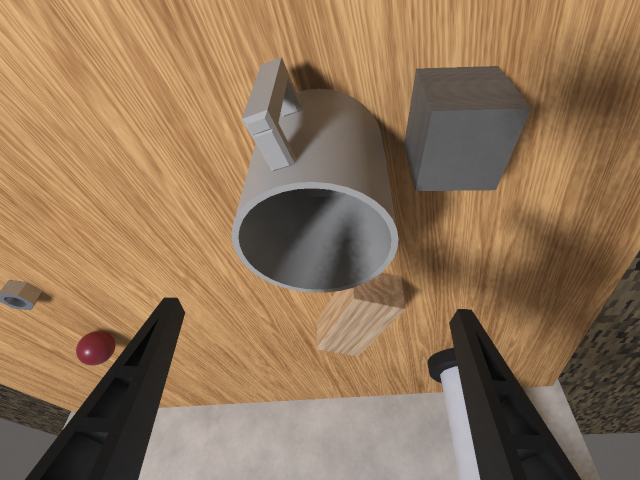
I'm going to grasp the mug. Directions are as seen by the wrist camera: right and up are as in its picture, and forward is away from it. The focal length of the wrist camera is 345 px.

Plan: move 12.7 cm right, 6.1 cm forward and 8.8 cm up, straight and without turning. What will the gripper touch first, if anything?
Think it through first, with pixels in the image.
Path of the gripper's tip: (317, 310) to (551, 125)
Height above the table: 14.2 cm to 3.2 cm
After 8.1 cm, a finger hits the mug at (333, 190).
Answer: The mug
